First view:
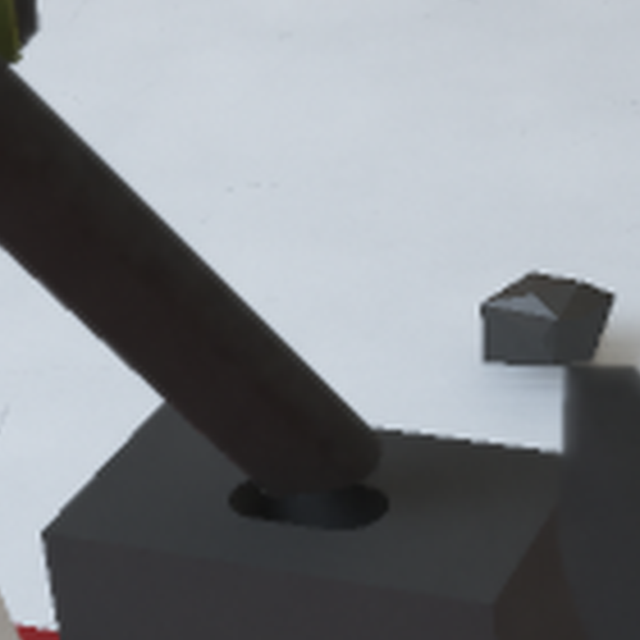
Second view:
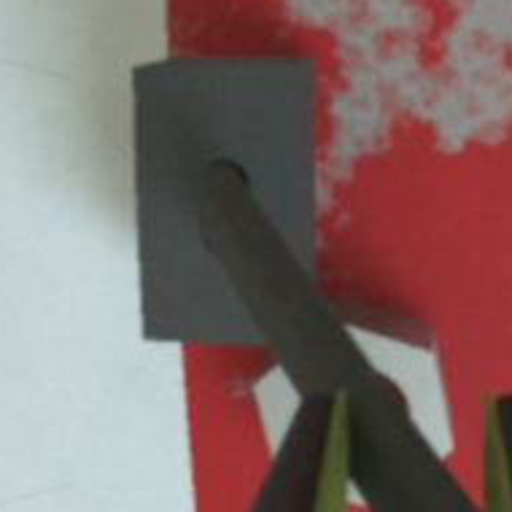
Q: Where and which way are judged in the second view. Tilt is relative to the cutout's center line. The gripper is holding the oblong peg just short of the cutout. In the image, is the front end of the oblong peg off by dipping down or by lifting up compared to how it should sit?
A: up

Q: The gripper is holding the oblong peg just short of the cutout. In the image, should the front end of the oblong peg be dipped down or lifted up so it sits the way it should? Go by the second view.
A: down

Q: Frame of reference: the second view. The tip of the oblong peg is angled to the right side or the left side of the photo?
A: It is angled to the left side.

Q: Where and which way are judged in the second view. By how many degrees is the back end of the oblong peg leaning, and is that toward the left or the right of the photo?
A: 27°, toward the right.

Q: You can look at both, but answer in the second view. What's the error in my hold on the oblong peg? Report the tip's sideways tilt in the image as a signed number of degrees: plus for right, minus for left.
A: -27°

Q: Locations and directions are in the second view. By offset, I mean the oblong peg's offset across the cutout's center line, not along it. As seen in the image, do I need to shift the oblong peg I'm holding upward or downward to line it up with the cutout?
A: downward

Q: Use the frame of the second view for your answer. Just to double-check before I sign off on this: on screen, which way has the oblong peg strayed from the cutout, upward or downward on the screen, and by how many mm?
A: Upward, 2.1 mm
